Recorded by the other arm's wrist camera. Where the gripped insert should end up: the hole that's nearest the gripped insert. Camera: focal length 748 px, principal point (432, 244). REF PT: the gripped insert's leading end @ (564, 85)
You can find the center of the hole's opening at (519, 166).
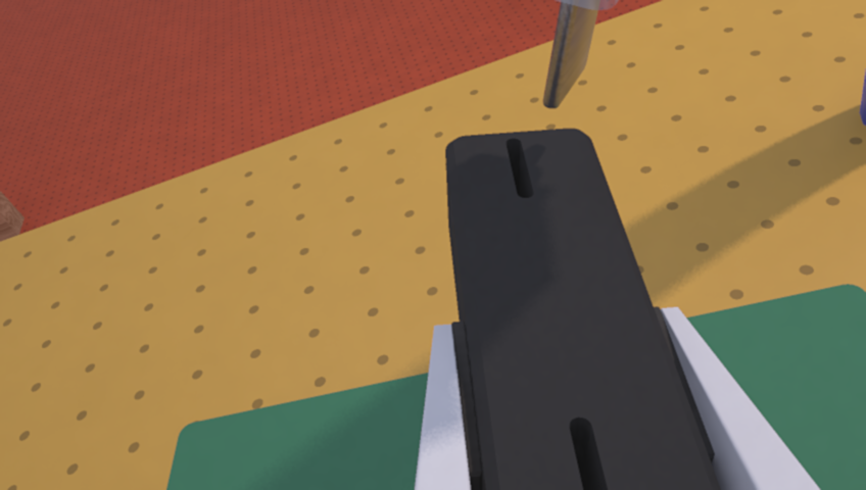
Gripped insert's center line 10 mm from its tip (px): (573, 40)
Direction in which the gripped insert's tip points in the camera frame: [-0.06, 0.73, 0.68]
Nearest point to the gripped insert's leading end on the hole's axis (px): (522, 99)
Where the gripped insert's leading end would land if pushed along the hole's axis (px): (558, 152)
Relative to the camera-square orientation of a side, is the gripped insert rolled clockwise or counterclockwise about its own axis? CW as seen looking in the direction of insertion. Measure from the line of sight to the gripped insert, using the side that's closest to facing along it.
Clockwise
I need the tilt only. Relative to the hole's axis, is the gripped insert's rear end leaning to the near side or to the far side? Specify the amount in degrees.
1° to the far side
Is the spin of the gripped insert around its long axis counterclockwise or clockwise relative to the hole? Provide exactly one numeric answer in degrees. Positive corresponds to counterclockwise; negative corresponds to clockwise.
-29
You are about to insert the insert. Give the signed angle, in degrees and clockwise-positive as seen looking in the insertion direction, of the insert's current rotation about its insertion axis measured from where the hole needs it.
+29°
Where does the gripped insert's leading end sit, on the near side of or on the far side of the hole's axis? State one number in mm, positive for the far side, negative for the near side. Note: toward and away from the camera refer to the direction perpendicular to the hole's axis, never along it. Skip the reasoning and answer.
5.8
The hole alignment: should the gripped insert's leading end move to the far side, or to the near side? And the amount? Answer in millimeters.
5.8 mm to the near side
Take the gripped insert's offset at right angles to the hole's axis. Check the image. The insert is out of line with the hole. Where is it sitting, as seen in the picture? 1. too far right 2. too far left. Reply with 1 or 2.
1
